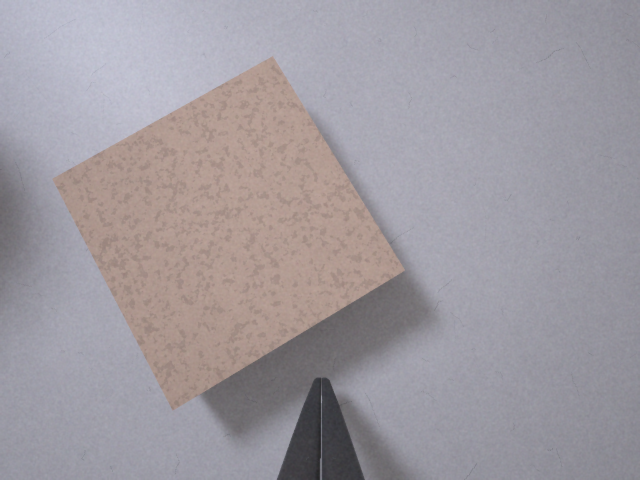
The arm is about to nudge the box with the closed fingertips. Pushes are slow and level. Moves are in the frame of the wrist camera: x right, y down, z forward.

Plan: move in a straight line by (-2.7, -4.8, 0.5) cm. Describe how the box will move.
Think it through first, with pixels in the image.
The push goes from (321, 381) to (253, 255).
In the image, it goes mostly up.
The center of mass is at (233, 227).
The push's line passes through the center of mass.
Pushing up, through the center of mass, slides it with almost no turn.
Answer: It slides along with almost no turn.
